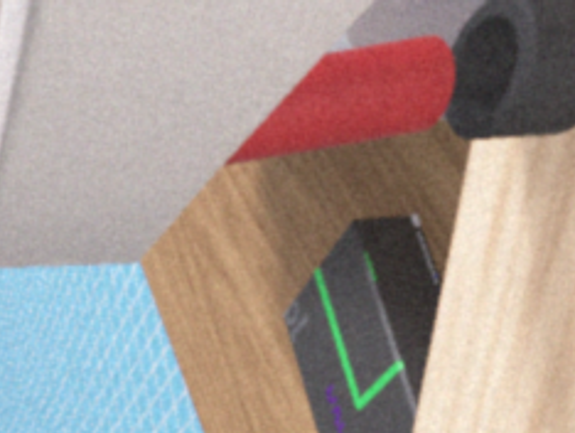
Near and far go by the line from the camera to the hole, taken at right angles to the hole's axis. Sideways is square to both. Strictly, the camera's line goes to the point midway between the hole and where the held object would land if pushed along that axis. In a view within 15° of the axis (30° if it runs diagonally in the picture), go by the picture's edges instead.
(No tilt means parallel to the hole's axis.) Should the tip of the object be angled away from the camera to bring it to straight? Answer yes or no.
no

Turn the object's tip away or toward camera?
toward

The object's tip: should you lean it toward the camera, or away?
toward

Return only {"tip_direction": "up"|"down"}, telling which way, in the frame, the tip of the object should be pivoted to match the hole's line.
{"tip_direction": "down"}

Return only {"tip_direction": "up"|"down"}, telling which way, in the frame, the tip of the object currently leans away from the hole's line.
{"tip_direction": "up"}

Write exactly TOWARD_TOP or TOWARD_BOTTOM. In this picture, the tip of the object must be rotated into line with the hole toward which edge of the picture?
TOWARD_BOTTOM

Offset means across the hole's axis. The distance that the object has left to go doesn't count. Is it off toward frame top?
No

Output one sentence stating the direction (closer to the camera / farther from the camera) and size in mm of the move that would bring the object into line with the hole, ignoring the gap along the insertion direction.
Move it 2 mm closer to the camera.

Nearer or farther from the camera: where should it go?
nearer

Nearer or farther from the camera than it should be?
farther
